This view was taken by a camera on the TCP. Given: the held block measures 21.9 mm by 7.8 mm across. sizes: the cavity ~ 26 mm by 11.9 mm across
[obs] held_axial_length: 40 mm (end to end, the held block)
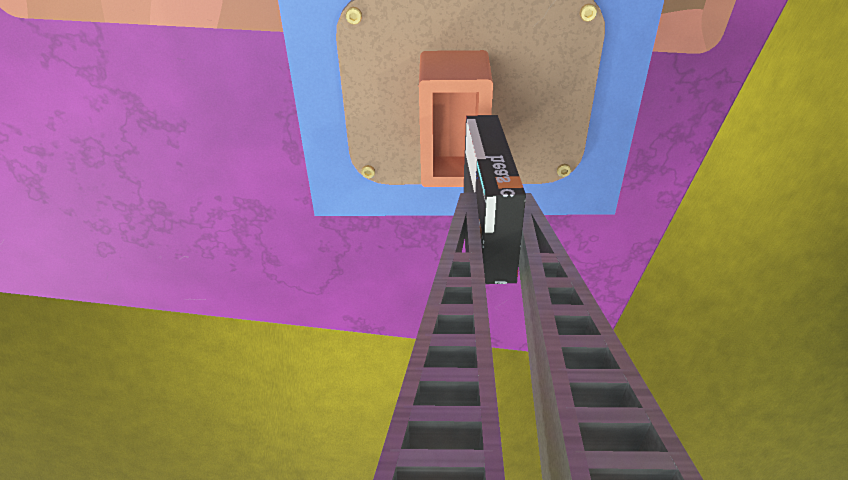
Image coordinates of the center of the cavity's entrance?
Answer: [455, 136]
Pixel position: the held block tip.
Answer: [479, 154]
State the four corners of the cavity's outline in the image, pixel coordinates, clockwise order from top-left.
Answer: [432, 92], [479, 92], [475, 176], [433, 177]
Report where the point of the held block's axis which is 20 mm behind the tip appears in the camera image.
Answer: [489, 193]
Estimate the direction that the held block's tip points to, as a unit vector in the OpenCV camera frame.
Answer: [-0.04, -0.56, 0.83]
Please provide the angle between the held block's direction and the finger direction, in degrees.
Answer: 9
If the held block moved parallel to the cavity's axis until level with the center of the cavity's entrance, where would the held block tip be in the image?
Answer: [477, 136]
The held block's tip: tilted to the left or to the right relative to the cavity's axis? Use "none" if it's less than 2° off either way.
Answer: Left
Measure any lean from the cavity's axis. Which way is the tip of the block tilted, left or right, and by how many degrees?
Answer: Left, 4 degrees
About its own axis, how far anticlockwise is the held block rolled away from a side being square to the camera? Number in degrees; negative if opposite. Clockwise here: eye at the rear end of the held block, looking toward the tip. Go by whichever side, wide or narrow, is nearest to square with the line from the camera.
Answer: -16
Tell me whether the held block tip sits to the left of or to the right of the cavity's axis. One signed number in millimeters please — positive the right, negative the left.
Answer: 6.1
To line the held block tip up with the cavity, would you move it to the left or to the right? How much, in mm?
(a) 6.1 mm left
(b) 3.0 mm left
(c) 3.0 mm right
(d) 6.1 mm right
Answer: a
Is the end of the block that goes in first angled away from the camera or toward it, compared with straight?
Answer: away
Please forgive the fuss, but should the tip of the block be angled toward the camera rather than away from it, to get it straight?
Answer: Yes
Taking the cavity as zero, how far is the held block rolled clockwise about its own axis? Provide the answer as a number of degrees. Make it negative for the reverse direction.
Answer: 1
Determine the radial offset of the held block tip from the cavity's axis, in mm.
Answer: 6.1
